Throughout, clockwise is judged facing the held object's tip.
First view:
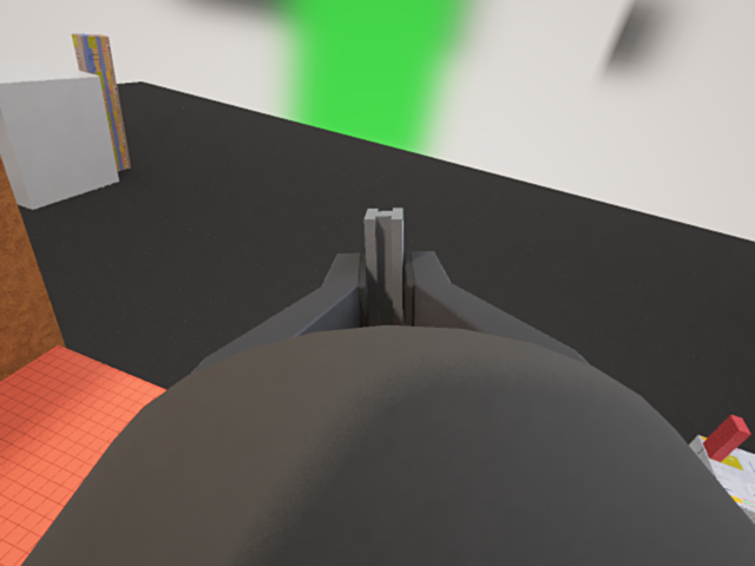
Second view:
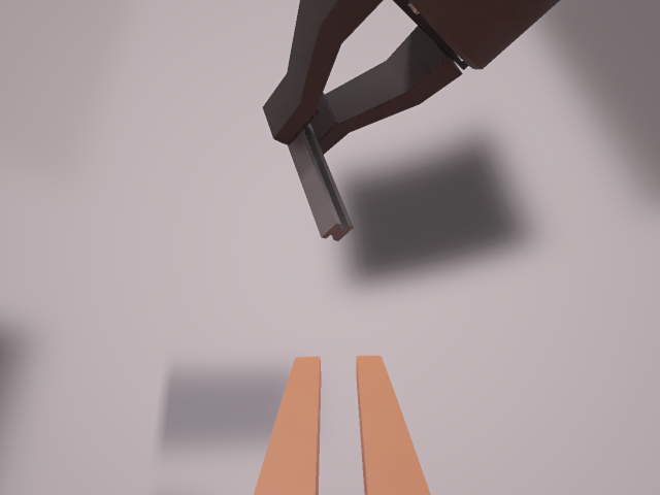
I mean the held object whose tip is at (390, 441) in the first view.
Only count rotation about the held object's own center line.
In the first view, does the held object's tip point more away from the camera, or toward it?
away

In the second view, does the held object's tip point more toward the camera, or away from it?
toward

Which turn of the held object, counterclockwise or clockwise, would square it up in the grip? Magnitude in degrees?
clockwise, 4°
